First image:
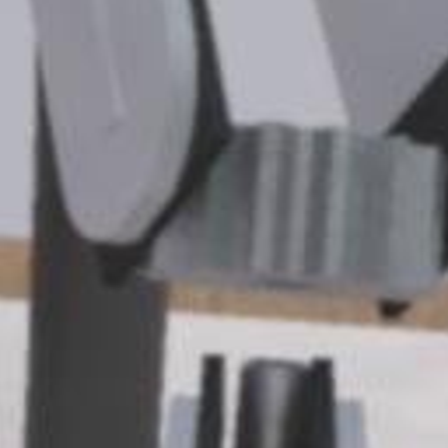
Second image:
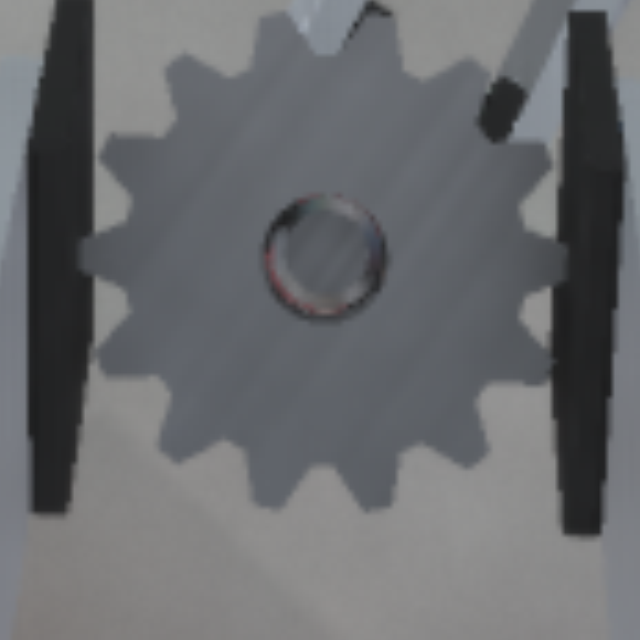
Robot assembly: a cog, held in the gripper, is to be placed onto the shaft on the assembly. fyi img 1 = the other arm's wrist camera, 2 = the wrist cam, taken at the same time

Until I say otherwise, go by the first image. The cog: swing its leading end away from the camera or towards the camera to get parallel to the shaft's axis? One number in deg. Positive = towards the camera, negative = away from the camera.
-1
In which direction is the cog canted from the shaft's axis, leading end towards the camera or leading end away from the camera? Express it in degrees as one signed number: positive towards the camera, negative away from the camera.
1
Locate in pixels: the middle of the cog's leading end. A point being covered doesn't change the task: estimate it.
(285, 284)
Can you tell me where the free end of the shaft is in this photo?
(277, 359)
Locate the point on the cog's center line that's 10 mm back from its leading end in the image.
(295, 161)
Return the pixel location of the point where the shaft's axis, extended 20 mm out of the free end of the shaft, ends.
(299, 111)
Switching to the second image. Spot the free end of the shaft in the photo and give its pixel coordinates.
(326, 252)
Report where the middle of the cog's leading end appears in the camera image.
(325, 252)
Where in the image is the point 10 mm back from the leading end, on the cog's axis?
(324, 258)
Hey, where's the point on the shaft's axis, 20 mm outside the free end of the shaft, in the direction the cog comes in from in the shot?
(327, 255)
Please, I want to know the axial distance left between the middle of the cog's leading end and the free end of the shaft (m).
0.006 m
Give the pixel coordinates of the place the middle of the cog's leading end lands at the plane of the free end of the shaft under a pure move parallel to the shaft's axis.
(325, 252)
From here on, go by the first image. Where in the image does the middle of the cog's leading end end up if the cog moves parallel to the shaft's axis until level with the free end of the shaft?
(278, 359)
